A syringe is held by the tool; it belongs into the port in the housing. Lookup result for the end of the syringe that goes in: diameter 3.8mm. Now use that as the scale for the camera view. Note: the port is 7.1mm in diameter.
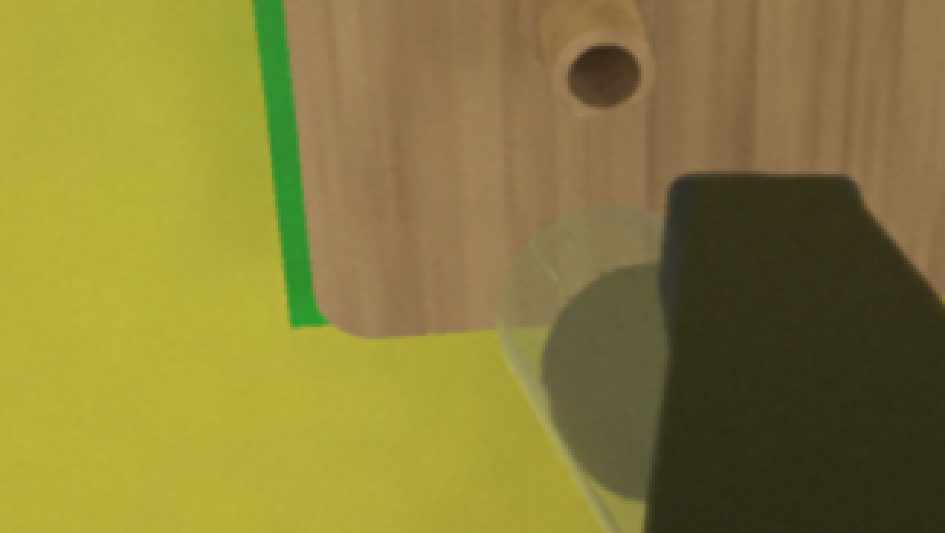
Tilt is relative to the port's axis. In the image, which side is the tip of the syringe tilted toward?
Left
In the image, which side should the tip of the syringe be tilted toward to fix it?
Right
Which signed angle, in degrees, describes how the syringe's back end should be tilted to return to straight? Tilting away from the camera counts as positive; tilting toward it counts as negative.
+11.5°
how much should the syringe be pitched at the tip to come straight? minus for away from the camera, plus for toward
+11.5°
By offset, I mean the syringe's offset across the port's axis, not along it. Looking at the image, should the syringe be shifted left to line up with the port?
No
